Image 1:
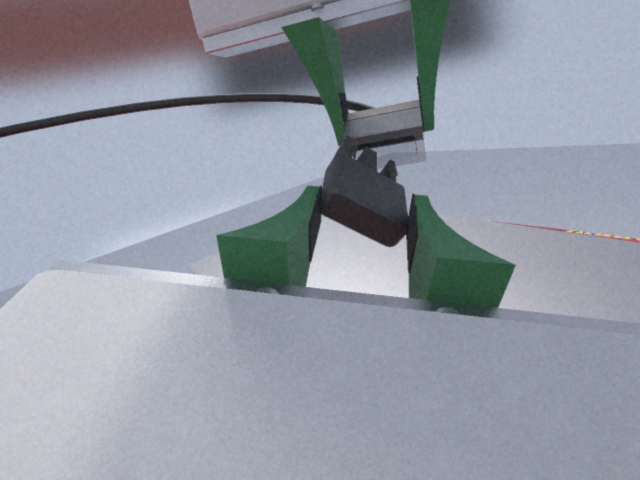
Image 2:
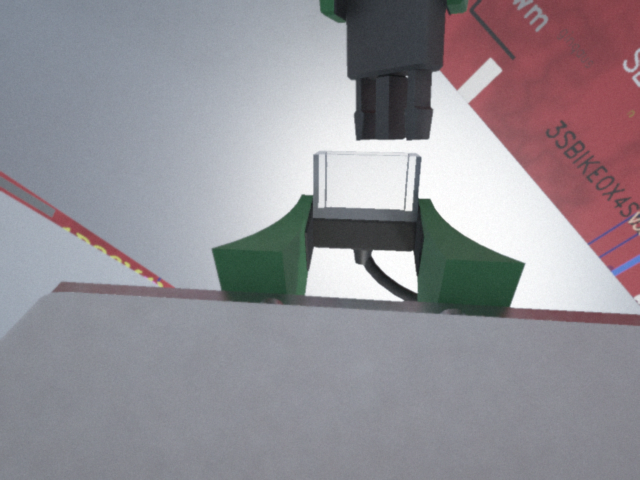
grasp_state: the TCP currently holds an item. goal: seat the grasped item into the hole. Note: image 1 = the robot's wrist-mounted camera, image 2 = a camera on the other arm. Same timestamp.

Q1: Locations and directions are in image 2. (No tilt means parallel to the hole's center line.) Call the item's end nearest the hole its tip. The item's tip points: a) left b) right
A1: b
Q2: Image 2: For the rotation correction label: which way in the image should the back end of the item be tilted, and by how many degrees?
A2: Right, 2.5°
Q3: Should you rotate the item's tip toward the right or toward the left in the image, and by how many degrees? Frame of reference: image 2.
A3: Toward the left, 2.5°
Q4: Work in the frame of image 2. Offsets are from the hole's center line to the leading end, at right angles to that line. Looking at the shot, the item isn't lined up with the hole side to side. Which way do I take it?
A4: Left
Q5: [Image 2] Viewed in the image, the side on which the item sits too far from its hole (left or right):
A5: Right
